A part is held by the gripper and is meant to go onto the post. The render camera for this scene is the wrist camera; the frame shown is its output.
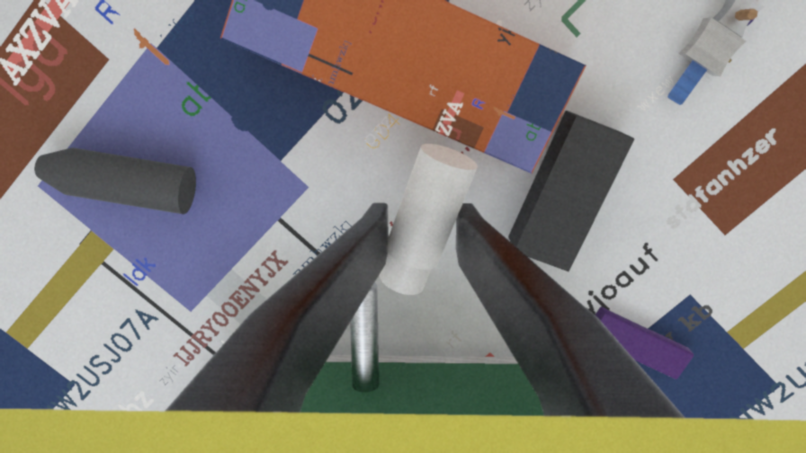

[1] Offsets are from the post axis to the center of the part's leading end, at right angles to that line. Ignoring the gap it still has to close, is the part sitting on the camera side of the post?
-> Yes

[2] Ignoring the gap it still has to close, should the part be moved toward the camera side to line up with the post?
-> No

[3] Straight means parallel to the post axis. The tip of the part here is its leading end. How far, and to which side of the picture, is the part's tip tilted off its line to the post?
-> 18.4° to the left

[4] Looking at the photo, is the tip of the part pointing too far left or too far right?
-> It's pointing too far left.

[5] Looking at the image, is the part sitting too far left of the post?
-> No

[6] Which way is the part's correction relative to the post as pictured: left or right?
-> Left

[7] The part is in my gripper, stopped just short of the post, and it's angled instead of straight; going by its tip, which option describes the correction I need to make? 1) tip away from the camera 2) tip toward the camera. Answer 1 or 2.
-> 2

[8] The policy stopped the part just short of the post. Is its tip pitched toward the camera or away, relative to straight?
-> Its tip is pitched away from the camera.

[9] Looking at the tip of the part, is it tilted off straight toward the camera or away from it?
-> Away
